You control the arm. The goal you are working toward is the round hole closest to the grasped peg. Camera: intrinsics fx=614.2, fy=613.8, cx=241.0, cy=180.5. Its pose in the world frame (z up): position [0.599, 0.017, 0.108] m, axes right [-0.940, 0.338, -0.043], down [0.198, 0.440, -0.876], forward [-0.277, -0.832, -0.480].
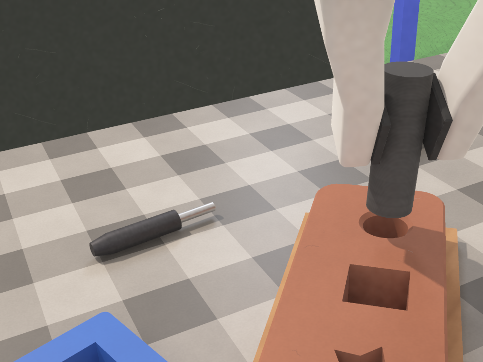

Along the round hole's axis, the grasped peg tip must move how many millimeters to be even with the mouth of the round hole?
9.8 mm
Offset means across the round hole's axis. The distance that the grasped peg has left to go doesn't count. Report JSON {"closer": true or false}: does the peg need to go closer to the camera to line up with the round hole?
{"closer": false}
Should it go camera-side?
No.
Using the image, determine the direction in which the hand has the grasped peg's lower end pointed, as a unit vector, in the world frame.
[0.04, -0.01, -1.00]
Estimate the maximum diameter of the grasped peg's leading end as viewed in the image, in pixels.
46
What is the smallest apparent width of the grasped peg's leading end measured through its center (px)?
22
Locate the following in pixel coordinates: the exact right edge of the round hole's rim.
[408, 225]
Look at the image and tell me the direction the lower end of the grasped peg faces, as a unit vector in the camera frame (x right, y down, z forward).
[0.00, 0.88, 0.47]
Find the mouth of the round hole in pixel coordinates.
[385, 223]
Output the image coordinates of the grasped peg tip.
[388, 206]
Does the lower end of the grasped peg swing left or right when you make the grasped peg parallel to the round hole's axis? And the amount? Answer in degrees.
2° right
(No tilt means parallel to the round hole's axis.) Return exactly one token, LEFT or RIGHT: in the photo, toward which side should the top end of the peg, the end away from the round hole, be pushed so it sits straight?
LEFT
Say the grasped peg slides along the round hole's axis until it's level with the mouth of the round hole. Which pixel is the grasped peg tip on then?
[386, 231]
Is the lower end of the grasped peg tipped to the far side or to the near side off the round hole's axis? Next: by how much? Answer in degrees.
1° to the near side
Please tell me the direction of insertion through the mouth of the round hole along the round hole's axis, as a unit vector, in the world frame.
[0.00, 0.00, -1.00]
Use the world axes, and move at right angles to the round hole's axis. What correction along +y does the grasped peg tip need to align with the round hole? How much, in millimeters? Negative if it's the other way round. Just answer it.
-4.6
